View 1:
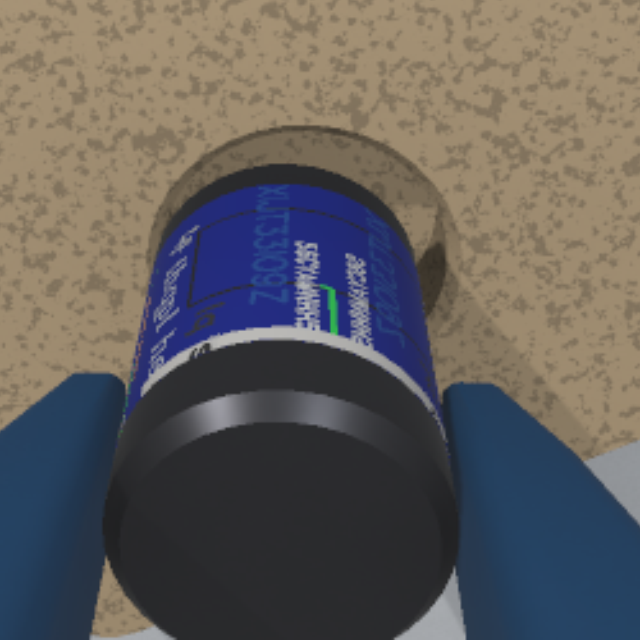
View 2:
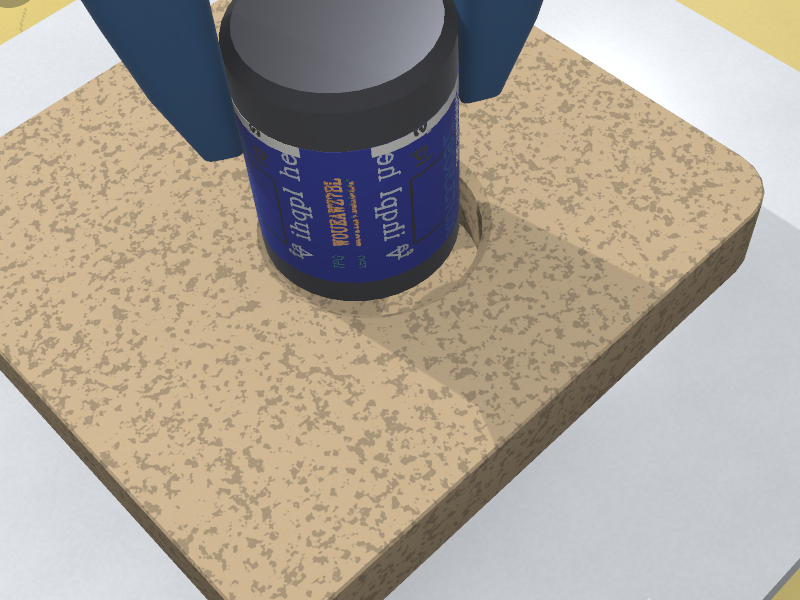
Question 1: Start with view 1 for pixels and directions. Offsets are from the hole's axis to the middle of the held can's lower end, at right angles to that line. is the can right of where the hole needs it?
no
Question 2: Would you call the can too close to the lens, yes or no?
No
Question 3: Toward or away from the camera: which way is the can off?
Away from the camera
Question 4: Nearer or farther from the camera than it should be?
farther
